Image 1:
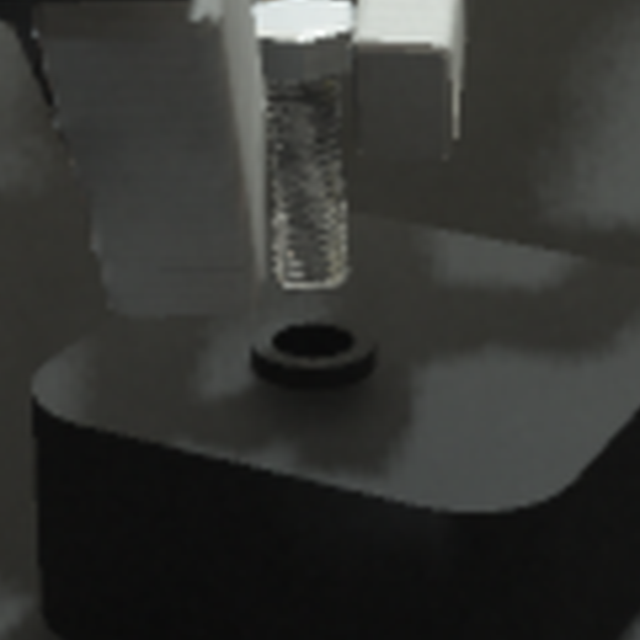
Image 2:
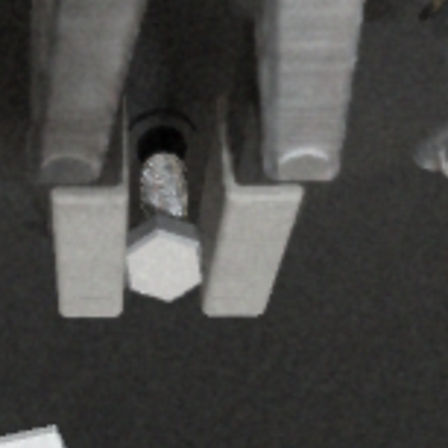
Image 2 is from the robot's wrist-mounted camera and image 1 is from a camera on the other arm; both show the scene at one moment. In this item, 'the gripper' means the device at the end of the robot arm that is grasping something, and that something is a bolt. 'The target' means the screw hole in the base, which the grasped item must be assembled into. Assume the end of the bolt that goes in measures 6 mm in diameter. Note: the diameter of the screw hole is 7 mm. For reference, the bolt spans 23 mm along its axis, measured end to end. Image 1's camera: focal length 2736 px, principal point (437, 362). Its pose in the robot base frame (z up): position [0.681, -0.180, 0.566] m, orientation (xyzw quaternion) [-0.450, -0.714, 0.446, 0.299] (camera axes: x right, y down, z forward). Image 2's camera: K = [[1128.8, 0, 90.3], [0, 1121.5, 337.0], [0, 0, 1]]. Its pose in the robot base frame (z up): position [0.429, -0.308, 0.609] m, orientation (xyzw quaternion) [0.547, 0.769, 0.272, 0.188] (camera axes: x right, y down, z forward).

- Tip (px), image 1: (312, 278)
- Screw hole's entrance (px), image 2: (161, 148)
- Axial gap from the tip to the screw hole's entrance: 5.8 mm
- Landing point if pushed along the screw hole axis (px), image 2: (161, 150)
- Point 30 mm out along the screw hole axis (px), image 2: (176, 274)
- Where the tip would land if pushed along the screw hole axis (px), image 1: (312, 342)
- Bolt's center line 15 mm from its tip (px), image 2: (163, 233)
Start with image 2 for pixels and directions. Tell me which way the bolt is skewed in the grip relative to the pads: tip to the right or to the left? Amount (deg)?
3° right
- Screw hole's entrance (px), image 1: (313, 340)
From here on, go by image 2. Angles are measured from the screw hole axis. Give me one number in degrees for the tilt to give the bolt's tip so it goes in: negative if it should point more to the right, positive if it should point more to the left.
+3°
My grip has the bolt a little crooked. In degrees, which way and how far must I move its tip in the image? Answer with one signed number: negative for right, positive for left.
3°
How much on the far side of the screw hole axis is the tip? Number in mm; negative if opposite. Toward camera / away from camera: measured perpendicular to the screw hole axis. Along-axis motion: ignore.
+0.3
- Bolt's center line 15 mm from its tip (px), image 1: (303, 104)
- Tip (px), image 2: (163, 171)
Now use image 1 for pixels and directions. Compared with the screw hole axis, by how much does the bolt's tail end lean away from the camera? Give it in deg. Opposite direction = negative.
0
